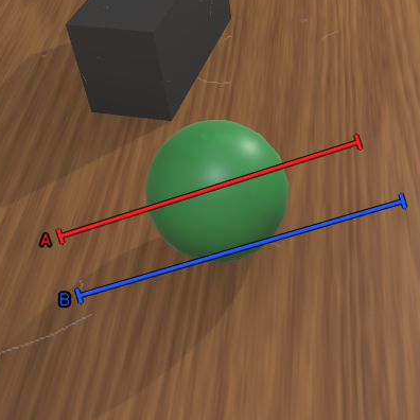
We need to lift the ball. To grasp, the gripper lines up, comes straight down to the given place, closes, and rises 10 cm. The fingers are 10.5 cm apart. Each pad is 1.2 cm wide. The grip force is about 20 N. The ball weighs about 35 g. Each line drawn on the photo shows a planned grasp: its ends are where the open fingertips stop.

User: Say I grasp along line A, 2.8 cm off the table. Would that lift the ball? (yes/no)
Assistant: yes
